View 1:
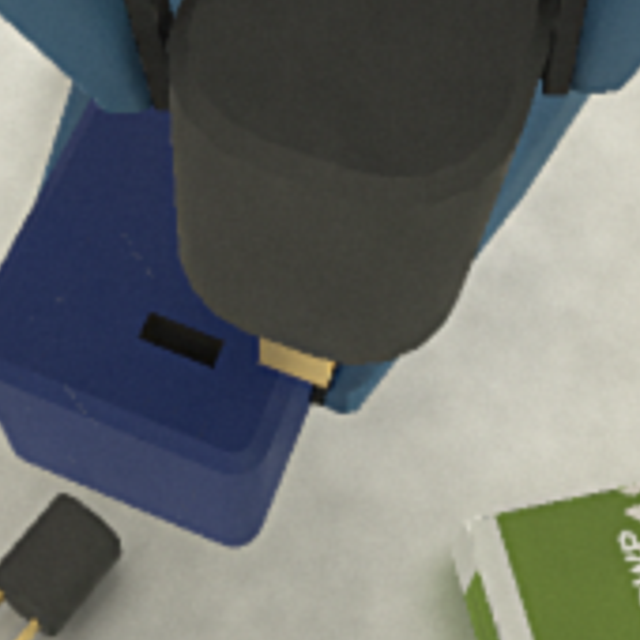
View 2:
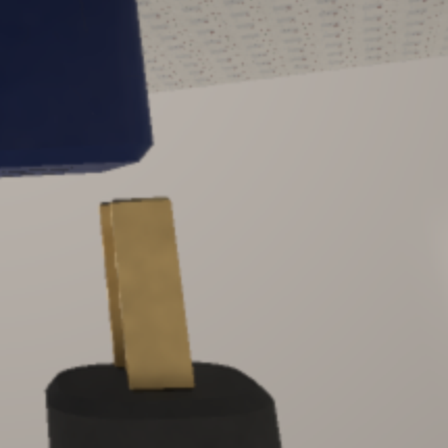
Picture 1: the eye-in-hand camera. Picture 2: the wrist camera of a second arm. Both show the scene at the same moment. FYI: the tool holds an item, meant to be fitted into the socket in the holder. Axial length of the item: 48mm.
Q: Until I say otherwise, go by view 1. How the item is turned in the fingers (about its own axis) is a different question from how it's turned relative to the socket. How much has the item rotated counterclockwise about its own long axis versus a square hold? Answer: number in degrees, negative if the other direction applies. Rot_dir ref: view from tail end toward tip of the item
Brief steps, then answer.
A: Across its tip, its midline runs from (286, 293) to (351, 317)
Square in the fingers, that would run from (284, 305) to (353, 305)
So it's rolled about 21° clockwise
Answer: -21
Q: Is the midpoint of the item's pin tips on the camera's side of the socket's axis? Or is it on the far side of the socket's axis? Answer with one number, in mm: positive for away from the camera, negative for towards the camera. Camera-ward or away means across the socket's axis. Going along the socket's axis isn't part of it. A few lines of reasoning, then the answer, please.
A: View 1: tip at (318, 305), socket at (208, 279)
View 2: tip at (131, 199), socket at (34, 172)
Let g be the gap along the axis, d the offset away from view 1's camera, and s the offset to the right in view 1
s ≈ 10.3 mm
In view 1 it looks -2.9 mm out along the axis: 0.36 g + 0.93 d - 0.1 s = -2.9
In view 2 it looks 3.6 mm out along the axis: 1.0 g - 0.03 d - 0.01 s = 3.6
Solving: g = 3.6 mm, d = -3.4 mm
Answer: -3.4
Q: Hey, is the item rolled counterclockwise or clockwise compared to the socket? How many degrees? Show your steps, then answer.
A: Across its tip, its midline runs from (286, 293) to (351, 317)
Matched to the socket, that would run from (286, 293) to (351, 318)
So it's rolled about 1° counterclockwise
Answer: counterclockwise, 1 degree
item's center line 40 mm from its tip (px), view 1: (355, 80)
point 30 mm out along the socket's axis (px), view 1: (202, 133)
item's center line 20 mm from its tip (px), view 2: (153, 396)
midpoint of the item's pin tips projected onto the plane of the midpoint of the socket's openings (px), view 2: (128, 167)
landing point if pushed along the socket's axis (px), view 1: (316, 319)
